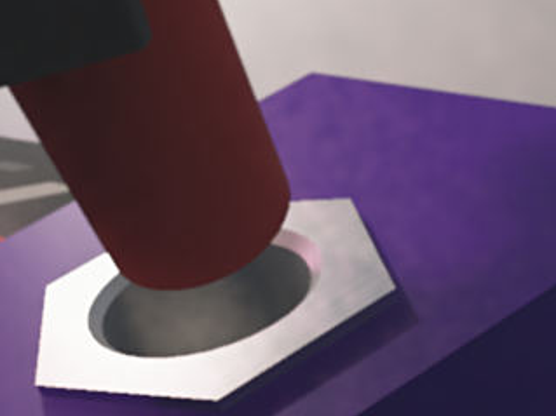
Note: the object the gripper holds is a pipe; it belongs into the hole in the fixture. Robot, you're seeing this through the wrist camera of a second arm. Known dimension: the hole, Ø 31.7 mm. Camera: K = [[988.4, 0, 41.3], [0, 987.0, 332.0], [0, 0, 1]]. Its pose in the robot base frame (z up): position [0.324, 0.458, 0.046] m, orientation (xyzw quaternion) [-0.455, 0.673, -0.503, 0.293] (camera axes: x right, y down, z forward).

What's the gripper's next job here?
Swing the pipe's rear end 7 degrees right and 16 degrees away from the camera, pivoting on its tip. Shift the pipe 2.4 mm left and 4.9 mm away from the camera. Then guide it straight in.
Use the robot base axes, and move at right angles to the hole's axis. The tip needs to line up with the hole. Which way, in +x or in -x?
+x
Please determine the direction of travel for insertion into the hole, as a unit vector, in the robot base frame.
[0.00, -0.44, -0.90]
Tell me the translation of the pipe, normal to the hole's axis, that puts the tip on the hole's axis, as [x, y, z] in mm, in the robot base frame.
[5.5, 0.0, 0.0]
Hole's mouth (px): (200, 287)
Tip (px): (196, 217)
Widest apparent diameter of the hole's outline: 218 px
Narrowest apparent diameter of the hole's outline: 104 px
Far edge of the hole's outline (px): (186, 242)
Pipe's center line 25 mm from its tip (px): (126, 74)
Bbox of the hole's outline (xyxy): [98, 231, 308, 351]
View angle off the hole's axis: 61 degrees
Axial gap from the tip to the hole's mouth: 13.3 mm
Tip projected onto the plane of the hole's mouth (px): (221, 298)
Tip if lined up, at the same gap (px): (174, 208)
